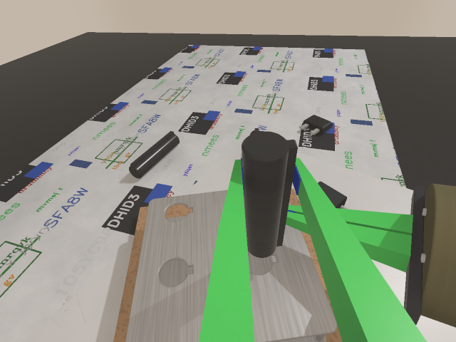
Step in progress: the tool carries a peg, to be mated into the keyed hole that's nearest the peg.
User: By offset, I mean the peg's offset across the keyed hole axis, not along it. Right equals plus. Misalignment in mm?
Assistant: 2 mm
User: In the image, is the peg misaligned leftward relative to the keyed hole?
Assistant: No
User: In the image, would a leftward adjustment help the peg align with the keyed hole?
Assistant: Yes
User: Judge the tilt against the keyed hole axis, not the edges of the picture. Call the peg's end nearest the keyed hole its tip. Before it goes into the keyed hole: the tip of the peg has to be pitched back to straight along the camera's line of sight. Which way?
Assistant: Toward the lens
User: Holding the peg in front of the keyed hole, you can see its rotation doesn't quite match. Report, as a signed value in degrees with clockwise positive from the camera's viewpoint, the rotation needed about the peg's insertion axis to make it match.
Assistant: -6.1 degrees
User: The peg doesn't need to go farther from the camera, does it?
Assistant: Yes, it does.
